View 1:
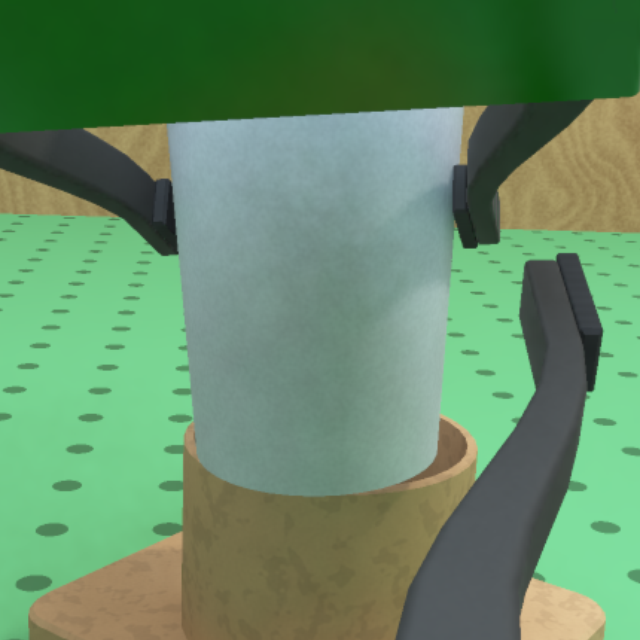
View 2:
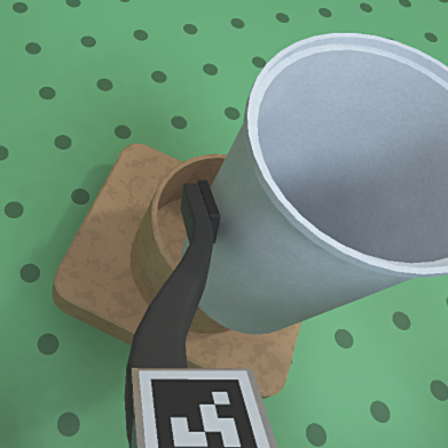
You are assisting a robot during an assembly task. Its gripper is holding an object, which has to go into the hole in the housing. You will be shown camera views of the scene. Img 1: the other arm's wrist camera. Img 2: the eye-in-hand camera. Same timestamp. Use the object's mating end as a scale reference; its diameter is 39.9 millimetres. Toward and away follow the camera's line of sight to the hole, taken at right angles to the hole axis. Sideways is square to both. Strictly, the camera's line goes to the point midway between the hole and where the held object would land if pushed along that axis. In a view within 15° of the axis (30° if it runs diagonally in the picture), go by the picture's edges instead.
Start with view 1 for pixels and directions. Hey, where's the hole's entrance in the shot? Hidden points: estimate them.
(331, 435)

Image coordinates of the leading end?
(317, 445)

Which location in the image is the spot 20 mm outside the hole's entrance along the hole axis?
(336, 329)

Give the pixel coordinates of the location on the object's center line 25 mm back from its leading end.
(316, 300)

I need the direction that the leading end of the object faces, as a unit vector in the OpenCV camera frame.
[-0.01, 0.96, 0.27]

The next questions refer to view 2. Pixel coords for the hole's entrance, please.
(233, 223)

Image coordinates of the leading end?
(246, 266)

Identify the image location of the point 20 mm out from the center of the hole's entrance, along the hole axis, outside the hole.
(258, 192)

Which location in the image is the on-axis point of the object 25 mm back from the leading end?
(281, 235)

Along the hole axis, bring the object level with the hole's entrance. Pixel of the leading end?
(241, 271)

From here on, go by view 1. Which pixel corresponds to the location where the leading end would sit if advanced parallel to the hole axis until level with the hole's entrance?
(316, 468)

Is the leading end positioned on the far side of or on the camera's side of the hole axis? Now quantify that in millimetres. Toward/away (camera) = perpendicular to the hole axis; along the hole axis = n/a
16.2 mm to the camera's side

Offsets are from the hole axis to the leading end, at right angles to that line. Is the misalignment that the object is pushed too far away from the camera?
No

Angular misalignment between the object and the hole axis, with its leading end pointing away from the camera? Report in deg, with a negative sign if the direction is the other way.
2.1

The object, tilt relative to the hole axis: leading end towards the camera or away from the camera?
away

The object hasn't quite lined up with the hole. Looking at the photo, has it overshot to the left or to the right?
It has overshot to the left.

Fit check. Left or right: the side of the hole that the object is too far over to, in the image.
Left

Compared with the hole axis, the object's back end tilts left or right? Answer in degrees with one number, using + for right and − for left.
-2.6

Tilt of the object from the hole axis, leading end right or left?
right
